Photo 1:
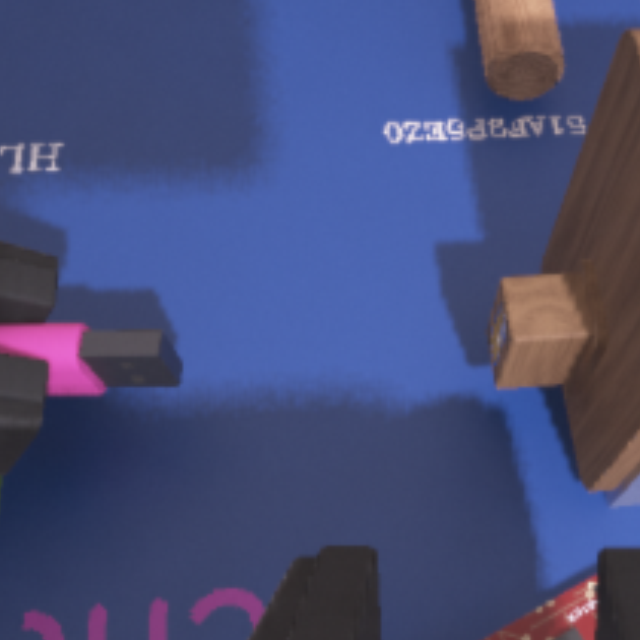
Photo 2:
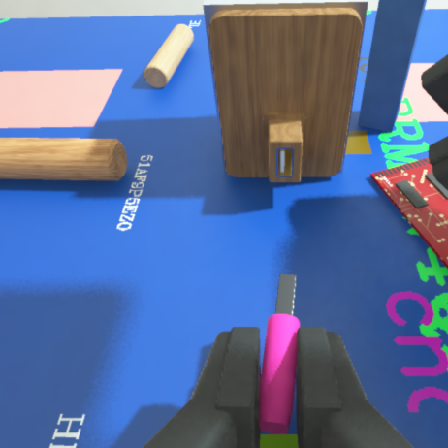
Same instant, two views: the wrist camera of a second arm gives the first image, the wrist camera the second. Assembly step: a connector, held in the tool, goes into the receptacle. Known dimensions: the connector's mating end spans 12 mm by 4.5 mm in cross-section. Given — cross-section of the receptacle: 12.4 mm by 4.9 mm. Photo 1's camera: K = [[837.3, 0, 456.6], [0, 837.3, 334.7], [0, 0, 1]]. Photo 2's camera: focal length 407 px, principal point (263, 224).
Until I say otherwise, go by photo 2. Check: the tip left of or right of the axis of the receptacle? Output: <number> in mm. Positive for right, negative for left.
0
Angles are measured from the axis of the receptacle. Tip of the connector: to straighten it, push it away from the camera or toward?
Away
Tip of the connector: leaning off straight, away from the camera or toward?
Toward
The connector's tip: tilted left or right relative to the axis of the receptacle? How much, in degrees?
Right, 6 degrees
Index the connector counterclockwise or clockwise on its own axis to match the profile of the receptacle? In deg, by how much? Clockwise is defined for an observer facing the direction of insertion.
0 degrees
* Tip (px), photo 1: (171, 358)
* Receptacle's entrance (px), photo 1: (498, 335)
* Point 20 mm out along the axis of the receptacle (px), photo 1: (377, 344)
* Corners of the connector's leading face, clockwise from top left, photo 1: (162, 328), (184, 361), (180, 387), (158, 355)
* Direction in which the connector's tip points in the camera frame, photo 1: [1.00, -0.01, 0.03]
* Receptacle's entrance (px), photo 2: (285, 163)
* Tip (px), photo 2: (287, 285)
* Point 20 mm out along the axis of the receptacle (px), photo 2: (285, 202)
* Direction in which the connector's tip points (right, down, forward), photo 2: [0.12, -0.79, 0.60]
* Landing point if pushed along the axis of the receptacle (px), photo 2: (285, 163)
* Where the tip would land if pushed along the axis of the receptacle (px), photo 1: (498, 335)
